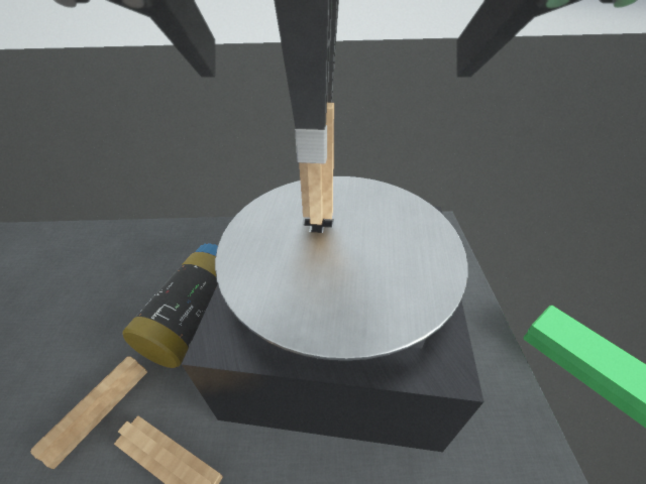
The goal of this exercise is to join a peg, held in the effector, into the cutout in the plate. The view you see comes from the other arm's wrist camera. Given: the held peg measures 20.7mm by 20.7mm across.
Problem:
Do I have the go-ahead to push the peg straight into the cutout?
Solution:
Yes. It's lined up and straight, so guide it straight in.
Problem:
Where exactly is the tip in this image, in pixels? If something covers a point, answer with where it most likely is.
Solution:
[317, 215]
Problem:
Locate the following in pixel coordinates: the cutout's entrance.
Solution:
[318, 222]
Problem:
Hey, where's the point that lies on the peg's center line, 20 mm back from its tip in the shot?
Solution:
[317, 192]
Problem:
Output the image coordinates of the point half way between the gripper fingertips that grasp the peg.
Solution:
[315, 147]
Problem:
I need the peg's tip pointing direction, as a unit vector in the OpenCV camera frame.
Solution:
[0.02, 0.73, 0.68]
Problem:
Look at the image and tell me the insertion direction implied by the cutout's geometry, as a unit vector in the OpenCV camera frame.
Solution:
[0.02, 0.73, 0.68]
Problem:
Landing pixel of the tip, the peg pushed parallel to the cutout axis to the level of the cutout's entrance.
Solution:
[318, 222]
